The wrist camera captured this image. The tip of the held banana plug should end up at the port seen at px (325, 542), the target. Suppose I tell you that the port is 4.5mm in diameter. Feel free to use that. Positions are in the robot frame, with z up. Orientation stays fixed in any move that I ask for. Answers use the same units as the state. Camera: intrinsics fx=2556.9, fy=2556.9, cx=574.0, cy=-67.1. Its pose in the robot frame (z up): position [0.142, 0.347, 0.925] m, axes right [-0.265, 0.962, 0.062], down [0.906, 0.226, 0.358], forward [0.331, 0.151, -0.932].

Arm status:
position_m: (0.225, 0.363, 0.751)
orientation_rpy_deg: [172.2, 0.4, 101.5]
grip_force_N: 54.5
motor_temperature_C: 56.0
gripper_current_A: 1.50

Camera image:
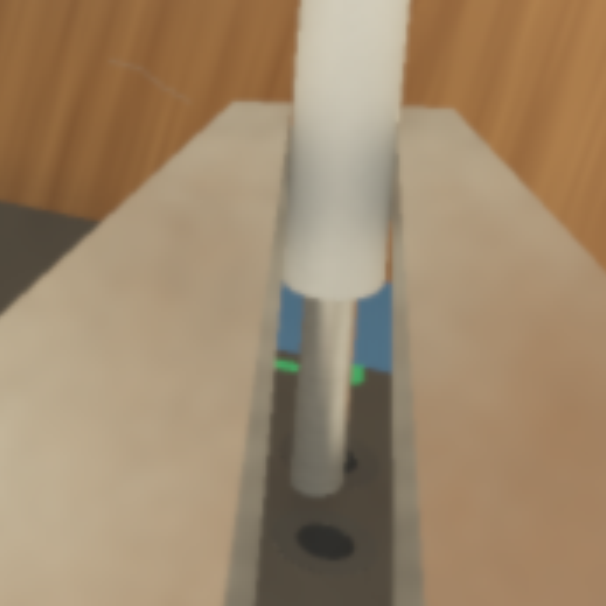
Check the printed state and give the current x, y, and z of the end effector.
(0.225, 0.363, 0.751)

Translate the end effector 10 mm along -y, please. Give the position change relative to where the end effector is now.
(0.000, -0.010, 0.000)

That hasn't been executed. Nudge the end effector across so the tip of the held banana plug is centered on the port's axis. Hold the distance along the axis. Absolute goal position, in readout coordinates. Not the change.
(0.225, 0.364, 0.755)
